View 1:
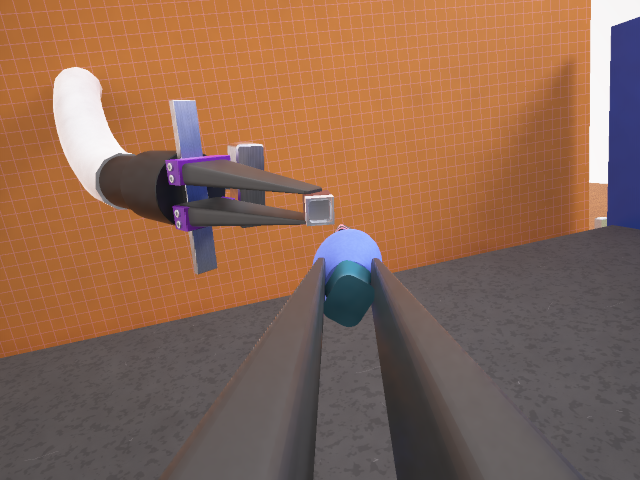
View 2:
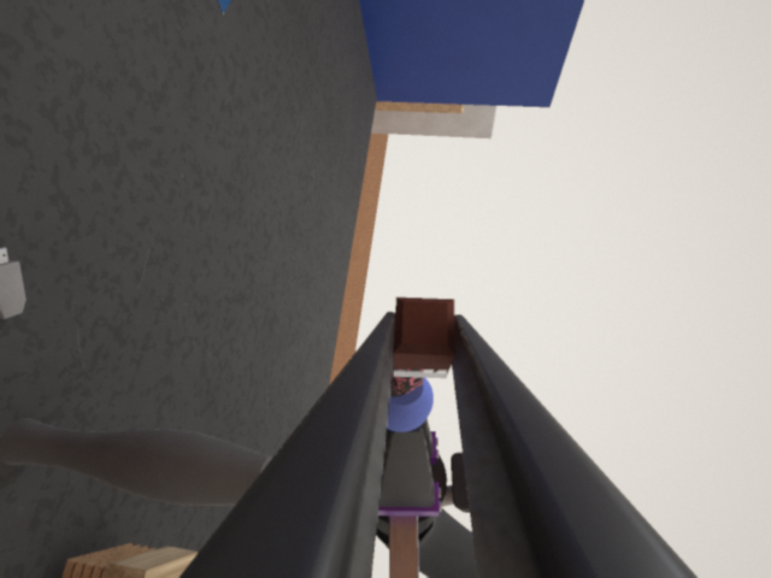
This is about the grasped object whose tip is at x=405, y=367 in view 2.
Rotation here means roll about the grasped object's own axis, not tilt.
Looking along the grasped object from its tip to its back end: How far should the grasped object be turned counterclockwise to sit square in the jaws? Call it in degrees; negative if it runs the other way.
-29
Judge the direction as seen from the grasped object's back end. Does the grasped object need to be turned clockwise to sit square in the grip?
No
